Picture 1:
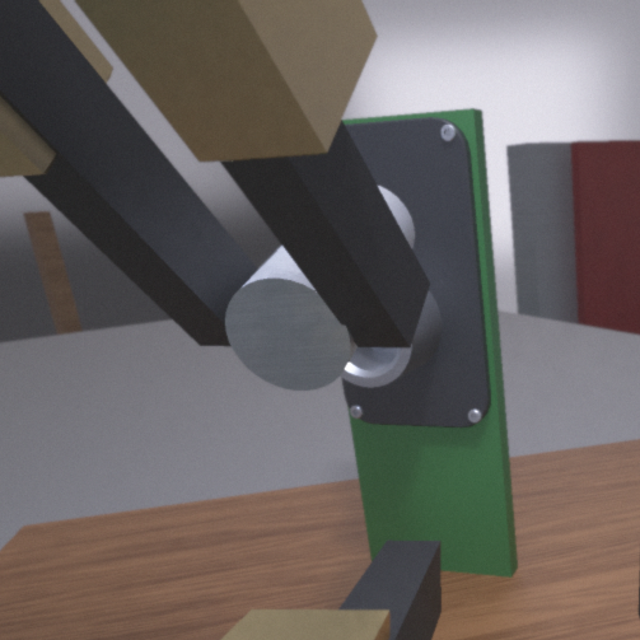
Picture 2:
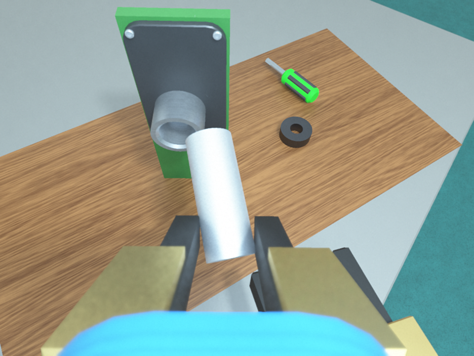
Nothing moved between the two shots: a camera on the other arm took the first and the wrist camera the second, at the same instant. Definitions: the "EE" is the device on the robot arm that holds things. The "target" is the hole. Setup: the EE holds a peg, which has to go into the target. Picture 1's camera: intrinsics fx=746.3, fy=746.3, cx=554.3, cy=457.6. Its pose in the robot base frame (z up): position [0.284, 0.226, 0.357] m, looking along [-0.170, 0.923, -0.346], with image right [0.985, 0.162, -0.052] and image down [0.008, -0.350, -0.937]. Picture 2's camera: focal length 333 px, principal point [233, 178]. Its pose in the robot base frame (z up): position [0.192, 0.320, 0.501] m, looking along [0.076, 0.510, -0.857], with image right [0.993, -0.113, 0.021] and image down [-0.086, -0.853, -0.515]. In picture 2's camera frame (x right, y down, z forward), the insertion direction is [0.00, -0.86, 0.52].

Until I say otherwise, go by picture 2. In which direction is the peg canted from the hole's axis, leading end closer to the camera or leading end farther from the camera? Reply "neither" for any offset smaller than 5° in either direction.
closer
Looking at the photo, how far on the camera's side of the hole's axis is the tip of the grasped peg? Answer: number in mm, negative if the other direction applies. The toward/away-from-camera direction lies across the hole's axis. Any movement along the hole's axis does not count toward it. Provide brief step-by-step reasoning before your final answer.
Picture 2: leading end at [208, 138], hole at [177, 135]
Picture 1: leading end at [368, 229], hole at [362, 334]
Let g be the gap along the axis, d the offset away from picture 2's camera, and s the offset to the right in picture 2
s ≈ 19.7 mm
In picture 2 it looks -0.9 mm out along the axis: 0.79 g + 0.61 d - 0.03 s = -0.9
In picture 1 it looks -26.8 mm across the axis (down is positive): 0.9 d + 0.45 s = -26.8
Solving: g = 30.2 mm, d = -39.6 mm
=> 39.6
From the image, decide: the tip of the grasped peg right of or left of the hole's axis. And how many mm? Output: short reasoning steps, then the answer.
Leading end at [208, 138], hole at [177, 135]
Gap along the axis ≈ 30.3 mm
Pushed straight in, it lands at [210, 99]
Its miss has a component of 29.6 px right
Scale that way ≈ 1.5 px/mm
Offset = 29.6 / 1.5 = 19.7 mm
=> right, 19.7 mm
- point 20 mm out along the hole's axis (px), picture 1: [331, 346]
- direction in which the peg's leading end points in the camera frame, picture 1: [0.05, -0.58, 0.81]
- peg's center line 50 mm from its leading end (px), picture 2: [224, 223]
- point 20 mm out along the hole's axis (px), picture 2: [174, 158]
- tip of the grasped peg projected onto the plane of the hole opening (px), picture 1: [414, 223]
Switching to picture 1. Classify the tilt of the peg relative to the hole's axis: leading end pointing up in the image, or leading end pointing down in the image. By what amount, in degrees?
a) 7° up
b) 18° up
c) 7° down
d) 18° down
b
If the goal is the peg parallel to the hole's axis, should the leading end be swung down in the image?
yes
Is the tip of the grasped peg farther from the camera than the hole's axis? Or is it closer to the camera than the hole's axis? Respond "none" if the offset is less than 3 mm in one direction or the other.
closer
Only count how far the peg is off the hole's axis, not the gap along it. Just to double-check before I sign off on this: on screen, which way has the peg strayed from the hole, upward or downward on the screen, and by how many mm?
Upward, 30.4 mm
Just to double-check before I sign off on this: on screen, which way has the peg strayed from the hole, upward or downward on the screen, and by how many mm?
Upward, 30.4 mm
